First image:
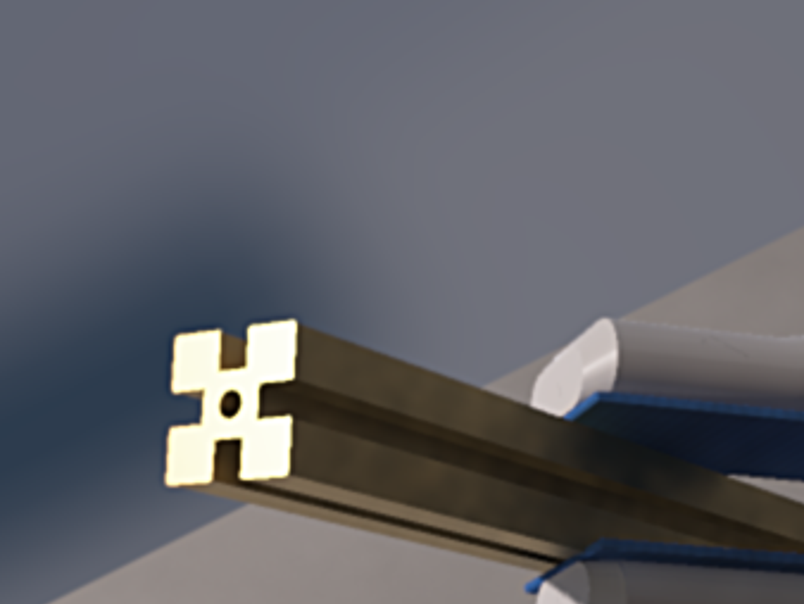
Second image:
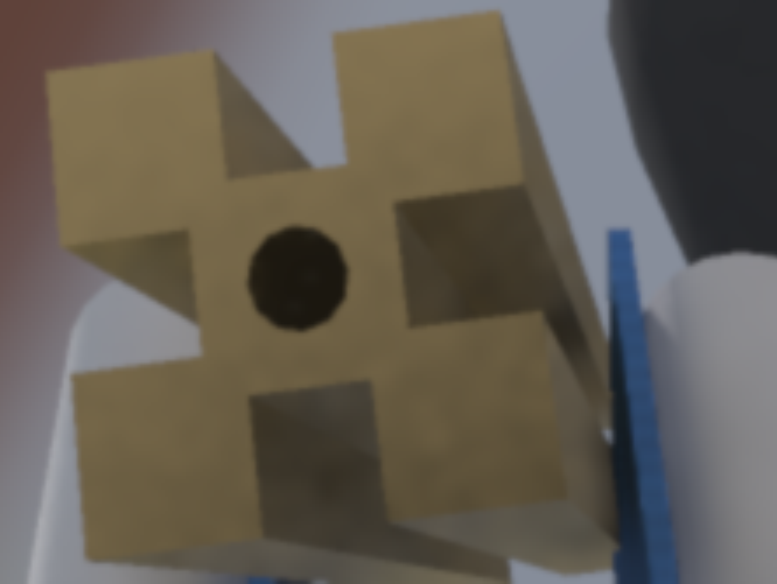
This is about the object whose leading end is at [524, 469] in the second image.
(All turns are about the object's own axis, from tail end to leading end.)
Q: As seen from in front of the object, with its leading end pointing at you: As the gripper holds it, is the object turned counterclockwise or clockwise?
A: clockwise
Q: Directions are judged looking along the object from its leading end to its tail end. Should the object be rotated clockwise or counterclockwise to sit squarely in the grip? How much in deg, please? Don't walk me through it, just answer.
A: 5.6 deg counterclockwise
